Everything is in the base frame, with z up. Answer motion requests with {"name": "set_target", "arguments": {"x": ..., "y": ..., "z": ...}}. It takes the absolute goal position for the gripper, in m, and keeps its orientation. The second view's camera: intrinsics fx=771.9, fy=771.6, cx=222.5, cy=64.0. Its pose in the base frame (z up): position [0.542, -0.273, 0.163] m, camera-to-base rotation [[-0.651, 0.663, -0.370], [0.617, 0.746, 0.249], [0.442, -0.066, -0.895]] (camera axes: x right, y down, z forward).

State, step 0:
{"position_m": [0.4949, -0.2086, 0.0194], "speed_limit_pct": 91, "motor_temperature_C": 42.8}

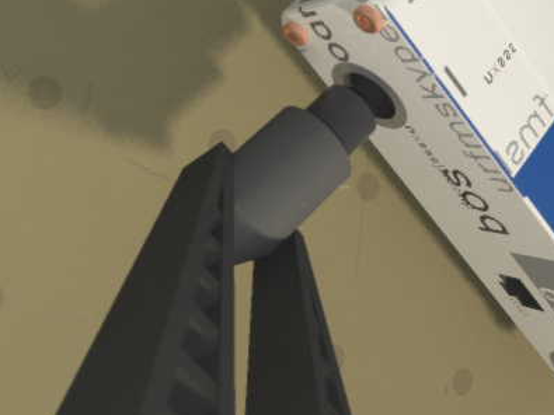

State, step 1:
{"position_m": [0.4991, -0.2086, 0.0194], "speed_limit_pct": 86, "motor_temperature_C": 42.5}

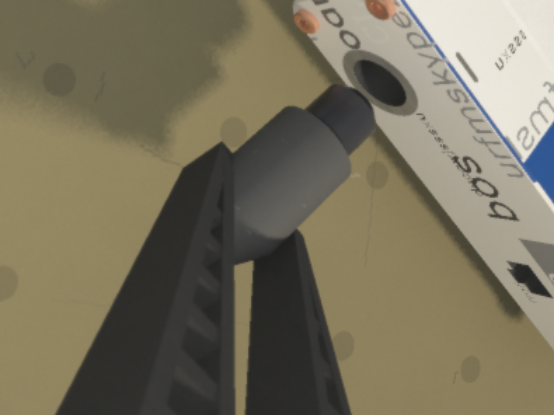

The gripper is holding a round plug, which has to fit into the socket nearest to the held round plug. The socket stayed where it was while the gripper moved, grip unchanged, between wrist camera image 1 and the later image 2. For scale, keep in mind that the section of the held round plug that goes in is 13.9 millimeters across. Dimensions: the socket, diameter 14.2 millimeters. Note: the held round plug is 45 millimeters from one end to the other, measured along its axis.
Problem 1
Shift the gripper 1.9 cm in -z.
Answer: {"name": "set_target", "arguments": {"x": 0.4991, "y": -0.2086, "z": 0.0004}}
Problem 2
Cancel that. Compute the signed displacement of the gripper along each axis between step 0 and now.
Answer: [0.0042, 0.0000, 0.0000]
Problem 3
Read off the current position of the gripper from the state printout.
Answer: [0.4991, -0.2086, 0.0194]
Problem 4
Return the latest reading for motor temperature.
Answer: 42.5 C
